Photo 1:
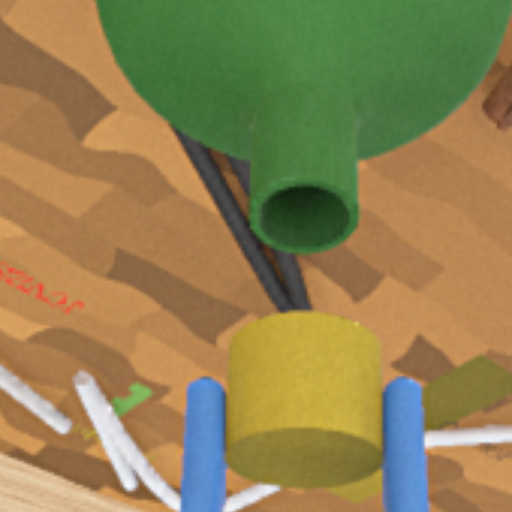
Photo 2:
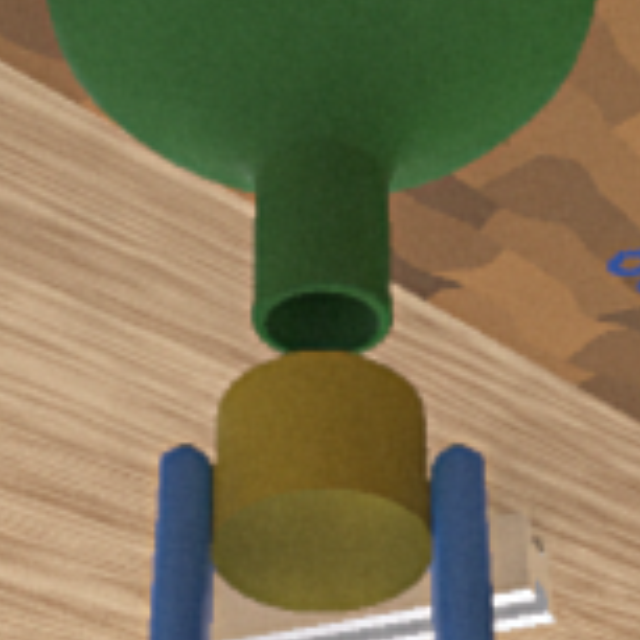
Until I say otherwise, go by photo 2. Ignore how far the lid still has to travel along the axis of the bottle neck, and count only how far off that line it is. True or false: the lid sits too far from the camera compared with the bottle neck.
False

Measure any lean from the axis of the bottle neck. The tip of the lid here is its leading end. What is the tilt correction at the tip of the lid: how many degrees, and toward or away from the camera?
9° toward the camera

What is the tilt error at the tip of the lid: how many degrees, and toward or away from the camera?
9° away from the camera
